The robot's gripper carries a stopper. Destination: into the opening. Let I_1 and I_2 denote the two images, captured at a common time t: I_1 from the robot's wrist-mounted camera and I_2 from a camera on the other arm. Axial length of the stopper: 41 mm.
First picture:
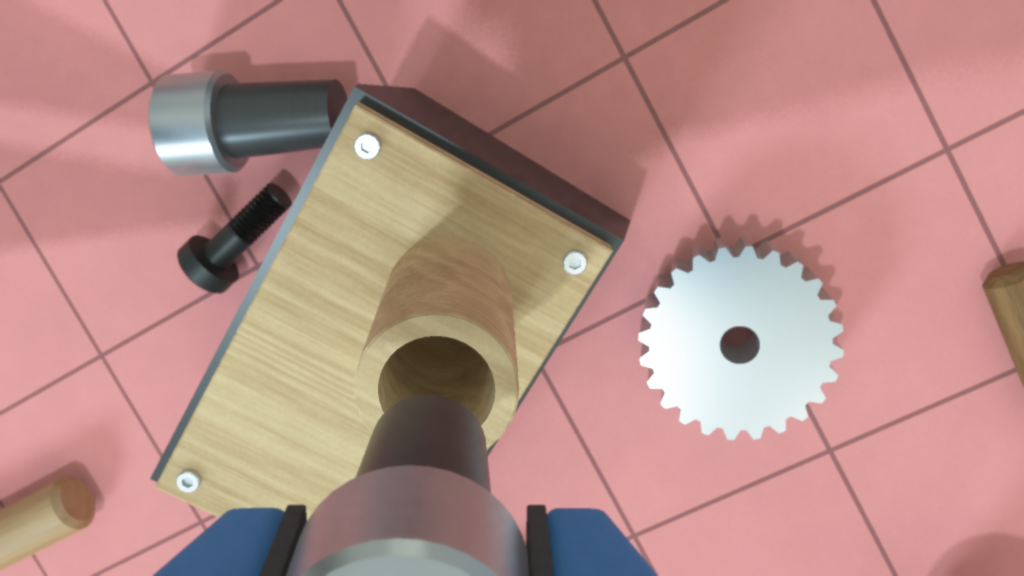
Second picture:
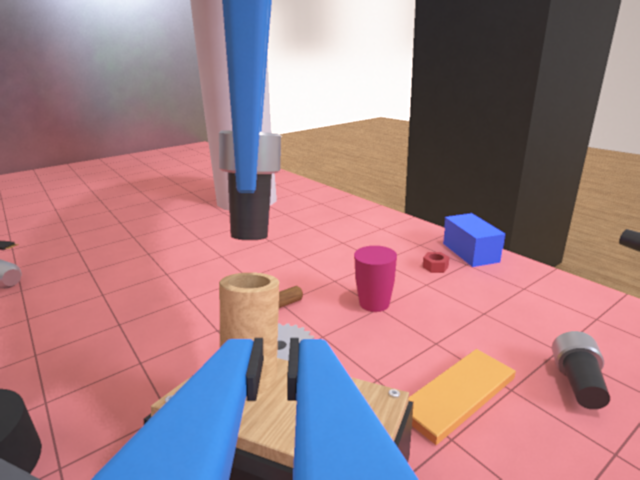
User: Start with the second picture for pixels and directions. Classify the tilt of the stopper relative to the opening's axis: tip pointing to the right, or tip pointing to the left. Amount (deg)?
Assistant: 0 degrees
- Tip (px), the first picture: [428, 448]
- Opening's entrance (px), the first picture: [436, 390]
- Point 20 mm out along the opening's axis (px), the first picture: [428, 452]
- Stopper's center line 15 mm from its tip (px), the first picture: [420, 508]
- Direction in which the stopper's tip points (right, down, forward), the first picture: [-0.02, -0.30, 0.95]
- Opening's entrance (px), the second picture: [249, 281]
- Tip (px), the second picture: [249, 236]
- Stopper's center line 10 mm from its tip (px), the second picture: [249, 212]
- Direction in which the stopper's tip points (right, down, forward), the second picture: [-0.05, 0.97, 0.23]
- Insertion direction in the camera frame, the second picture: [-0.05, 0.97, 0.23]
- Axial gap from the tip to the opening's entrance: 19.3 mm
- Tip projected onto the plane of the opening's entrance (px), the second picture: [248, 281]
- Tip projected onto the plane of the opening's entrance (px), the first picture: [436, 389]
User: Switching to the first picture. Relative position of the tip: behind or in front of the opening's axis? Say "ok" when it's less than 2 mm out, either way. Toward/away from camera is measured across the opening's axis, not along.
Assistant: ok
